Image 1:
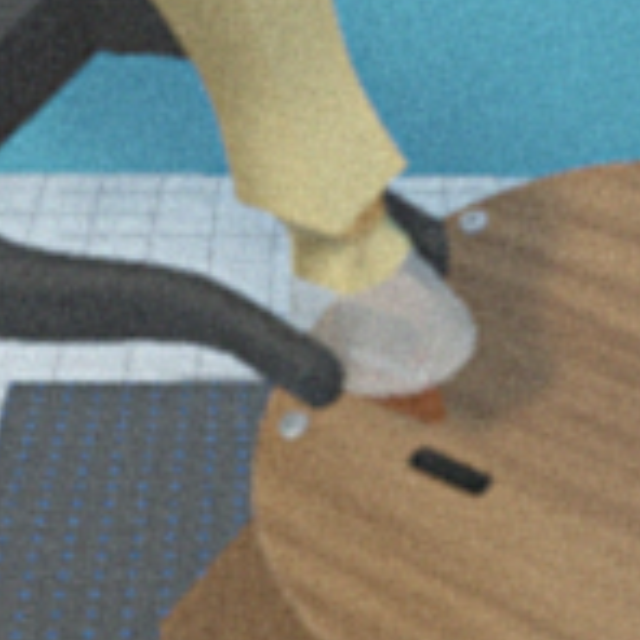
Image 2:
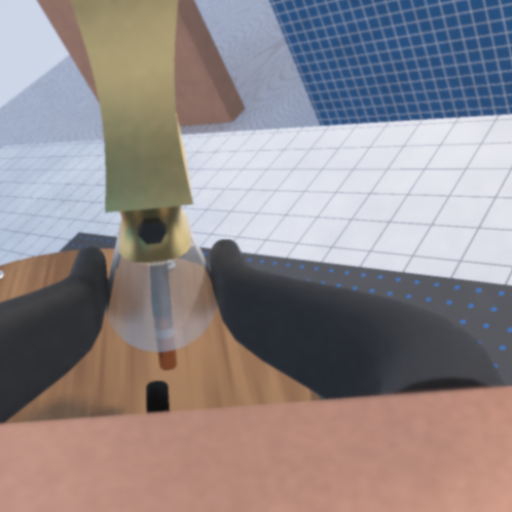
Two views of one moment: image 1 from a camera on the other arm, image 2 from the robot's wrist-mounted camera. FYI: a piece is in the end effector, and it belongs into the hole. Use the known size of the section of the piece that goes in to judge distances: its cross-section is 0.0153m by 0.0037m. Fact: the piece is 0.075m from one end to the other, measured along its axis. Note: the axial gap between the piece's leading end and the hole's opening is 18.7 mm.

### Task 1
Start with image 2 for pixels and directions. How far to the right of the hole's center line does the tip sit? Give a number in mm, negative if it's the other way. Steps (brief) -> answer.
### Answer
Tip at [166, 345], hole at [157, 407]
Gap along the axis ≈ 18.7 mm
Pushed straight in, it lands at [170, 406]
Its miss has a component of 12.4 px right
Scale that way ≈ 4.35 px/mm
Offset = 12.4 / 4.35 = 2.9 mm
Answer: 2.9

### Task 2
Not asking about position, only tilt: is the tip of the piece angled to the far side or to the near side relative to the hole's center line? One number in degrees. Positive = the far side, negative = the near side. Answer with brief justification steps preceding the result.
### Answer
If it were straight, the piece would be seen about 49° from end-on
It's seen about 45° from end-on
Its tail end leans 49 - 45 = 4° to the near side, so its tip points to the far side
Answer: 4

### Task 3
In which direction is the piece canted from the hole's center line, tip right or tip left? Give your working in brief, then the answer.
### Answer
Tip at [166, 345]
50 mm back along its center line: [142, 132]
If it were straight, that would be at [154, 124]
The difference has a component of 12.7 px left
At about 5.89 px/mm, that's 12.7 / 5.89 = 2.2 mm
Its tail end leans asin(2.2 / 50) = 3° that way, so its tip points right
Answer: Right

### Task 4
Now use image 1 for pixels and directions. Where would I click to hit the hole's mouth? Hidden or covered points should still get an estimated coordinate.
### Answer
[449, 471]

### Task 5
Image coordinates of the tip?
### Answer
[408, 406]

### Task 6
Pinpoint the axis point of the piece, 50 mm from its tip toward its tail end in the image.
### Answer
[296, 123]

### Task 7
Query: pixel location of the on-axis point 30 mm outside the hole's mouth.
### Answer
[399, 341]

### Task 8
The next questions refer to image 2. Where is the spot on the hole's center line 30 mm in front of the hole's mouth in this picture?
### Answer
[150, 303]

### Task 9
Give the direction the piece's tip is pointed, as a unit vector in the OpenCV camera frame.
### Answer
[0.06, 0.82, 0.57]

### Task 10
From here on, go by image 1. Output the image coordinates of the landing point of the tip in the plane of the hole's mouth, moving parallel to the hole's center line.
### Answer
[438, 483]

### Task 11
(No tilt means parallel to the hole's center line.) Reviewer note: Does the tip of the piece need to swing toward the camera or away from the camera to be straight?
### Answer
The tip needs to swing 4° away from the camera.

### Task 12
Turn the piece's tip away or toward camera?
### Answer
away
